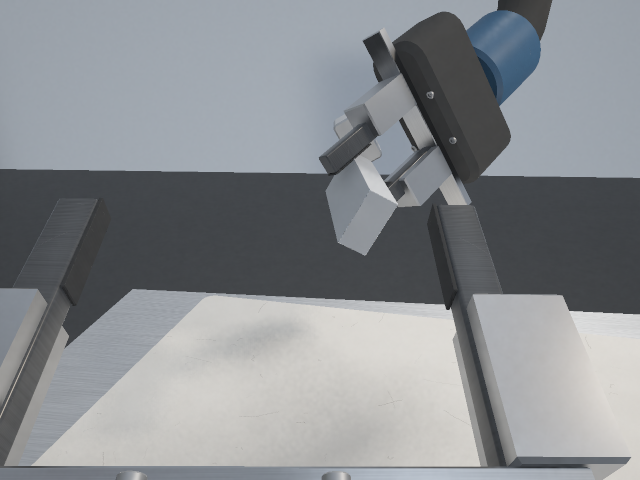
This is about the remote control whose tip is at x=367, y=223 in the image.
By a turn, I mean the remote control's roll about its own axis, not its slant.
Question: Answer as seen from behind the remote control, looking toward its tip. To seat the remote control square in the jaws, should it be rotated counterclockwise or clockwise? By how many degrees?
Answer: Counterclockwise, 30 deg

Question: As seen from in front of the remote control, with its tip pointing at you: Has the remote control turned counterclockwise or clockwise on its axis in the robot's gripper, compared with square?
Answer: Counterclockwise

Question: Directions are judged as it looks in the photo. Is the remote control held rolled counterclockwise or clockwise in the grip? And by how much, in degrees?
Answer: Counterclockwise, 30 deg

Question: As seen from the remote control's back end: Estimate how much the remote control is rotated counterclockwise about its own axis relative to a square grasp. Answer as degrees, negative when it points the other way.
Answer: -30
